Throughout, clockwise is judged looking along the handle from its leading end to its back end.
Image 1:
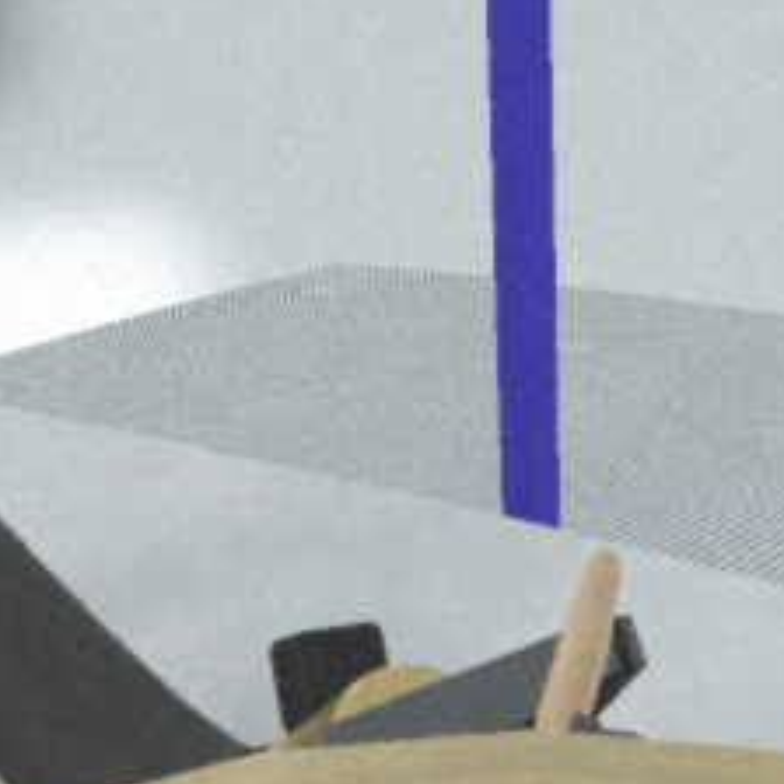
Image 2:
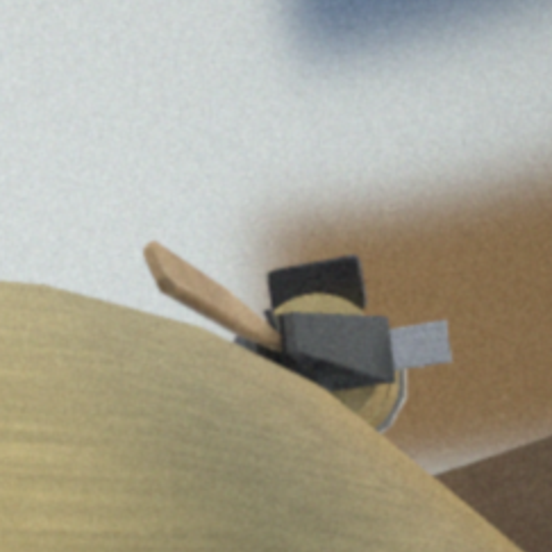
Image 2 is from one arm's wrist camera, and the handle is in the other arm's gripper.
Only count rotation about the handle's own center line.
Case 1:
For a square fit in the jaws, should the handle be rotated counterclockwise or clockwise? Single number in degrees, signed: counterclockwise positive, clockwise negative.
-20
